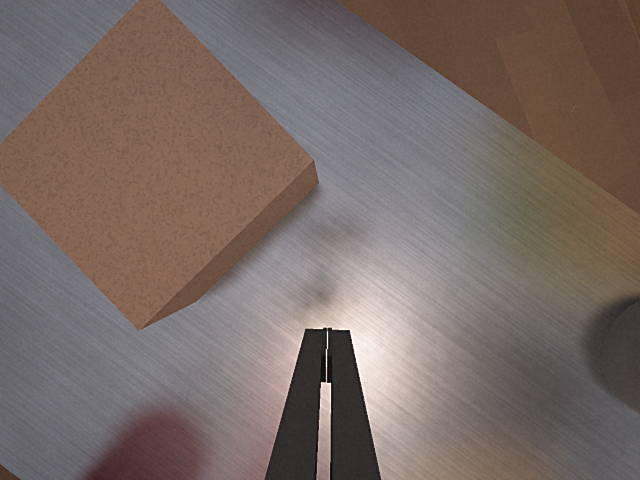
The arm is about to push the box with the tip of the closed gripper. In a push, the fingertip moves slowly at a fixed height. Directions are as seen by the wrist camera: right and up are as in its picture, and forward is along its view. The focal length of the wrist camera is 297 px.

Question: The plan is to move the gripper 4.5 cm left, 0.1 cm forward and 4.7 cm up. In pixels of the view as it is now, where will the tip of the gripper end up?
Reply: (215, 223)

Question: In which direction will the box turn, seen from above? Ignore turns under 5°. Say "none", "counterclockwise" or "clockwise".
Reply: none

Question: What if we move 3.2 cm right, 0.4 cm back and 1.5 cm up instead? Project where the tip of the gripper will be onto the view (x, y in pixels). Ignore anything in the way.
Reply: (409, 305)

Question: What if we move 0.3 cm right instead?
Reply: (335, 339)
